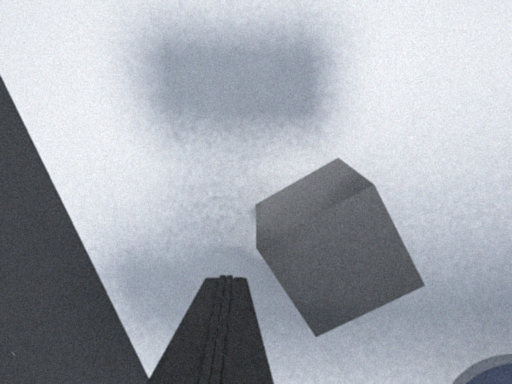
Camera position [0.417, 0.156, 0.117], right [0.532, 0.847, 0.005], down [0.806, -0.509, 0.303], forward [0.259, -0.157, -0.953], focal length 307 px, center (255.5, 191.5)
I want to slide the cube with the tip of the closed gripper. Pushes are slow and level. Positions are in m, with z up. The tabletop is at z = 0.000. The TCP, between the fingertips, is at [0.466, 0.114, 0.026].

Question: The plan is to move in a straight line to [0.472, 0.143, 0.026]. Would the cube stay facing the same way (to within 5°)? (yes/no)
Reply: yes
